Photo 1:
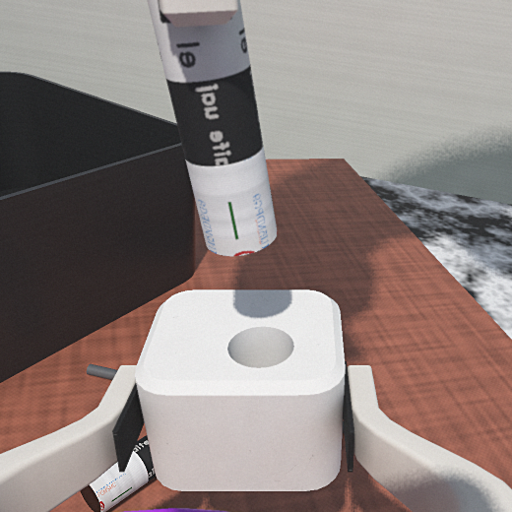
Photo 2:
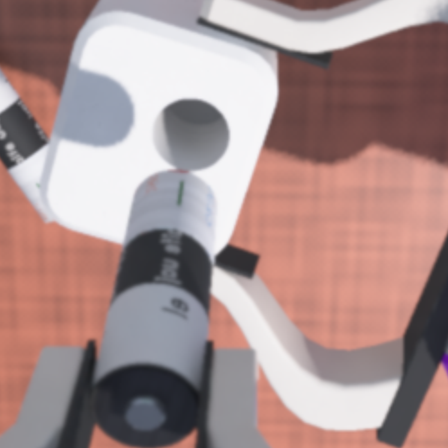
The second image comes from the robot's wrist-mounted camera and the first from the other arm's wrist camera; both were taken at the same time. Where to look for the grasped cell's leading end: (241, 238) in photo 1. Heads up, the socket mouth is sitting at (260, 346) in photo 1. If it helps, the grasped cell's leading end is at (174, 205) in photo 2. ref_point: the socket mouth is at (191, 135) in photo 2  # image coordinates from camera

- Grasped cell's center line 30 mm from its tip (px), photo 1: (211, 86)
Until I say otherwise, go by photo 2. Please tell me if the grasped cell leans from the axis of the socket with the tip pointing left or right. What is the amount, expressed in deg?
Left, 1°
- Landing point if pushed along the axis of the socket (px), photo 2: (186, 147)
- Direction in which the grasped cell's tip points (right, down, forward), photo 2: [0.01, -0.49, 0.87]
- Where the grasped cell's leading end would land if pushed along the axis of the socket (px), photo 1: (249, 345)
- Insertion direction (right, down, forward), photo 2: [0.01, -0.39, 0.92]
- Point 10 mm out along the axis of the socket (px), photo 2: (187, 154)
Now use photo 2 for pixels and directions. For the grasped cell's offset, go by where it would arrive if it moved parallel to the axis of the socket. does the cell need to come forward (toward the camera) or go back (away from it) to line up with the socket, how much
forward, 2.6 mm
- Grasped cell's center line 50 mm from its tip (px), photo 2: (145, 409)
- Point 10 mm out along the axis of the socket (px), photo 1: (259, 309)
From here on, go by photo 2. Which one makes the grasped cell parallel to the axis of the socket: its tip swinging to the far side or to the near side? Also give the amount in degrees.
Far side, 7°
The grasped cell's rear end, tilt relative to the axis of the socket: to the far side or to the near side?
Far side
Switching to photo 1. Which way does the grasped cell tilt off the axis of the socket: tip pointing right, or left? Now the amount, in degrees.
Right, 7°
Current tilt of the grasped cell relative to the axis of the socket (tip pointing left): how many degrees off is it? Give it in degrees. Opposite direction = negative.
-7
